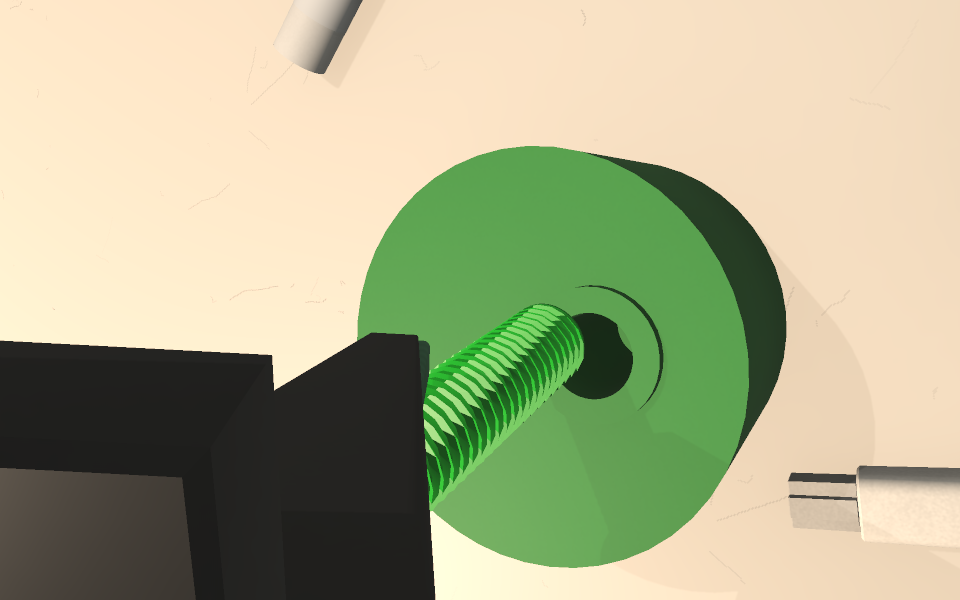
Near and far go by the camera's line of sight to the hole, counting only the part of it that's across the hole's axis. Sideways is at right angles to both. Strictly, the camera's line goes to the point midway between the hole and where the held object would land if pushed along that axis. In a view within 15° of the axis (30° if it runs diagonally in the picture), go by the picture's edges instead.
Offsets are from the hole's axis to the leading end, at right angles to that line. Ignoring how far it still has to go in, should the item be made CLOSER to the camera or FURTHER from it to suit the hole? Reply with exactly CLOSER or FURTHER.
CLOSER

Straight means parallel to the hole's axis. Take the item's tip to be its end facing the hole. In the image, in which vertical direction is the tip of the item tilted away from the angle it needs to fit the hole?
Up

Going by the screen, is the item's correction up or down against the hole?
The correction is down on the screen.

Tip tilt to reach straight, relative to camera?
6° away from the camera.
